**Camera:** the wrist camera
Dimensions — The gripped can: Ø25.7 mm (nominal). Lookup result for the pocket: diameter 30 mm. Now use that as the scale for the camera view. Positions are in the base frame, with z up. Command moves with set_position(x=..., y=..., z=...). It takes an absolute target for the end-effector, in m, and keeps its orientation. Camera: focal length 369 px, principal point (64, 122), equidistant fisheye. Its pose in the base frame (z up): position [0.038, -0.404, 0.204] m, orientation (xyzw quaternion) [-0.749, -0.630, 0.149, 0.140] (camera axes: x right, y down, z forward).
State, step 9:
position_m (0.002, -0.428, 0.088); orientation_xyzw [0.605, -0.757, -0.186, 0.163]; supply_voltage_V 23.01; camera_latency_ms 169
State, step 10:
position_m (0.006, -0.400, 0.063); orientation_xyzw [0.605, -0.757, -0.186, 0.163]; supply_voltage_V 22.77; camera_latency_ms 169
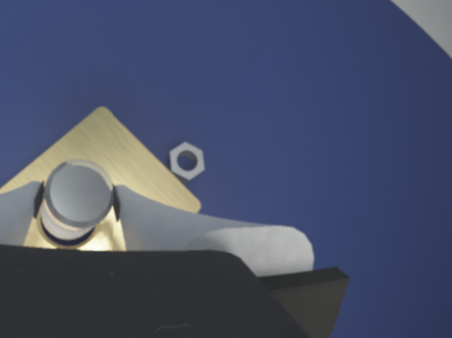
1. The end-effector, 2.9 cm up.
set_position(x=0.006, y=-0.400, z=0.092)

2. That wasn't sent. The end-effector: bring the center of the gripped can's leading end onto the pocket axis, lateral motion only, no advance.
set_position(x=0.006, y=-0.400, z=0.063)

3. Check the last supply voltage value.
22.77 V

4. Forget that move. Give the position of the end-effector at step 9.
(0.002, -0.428, 0.088)
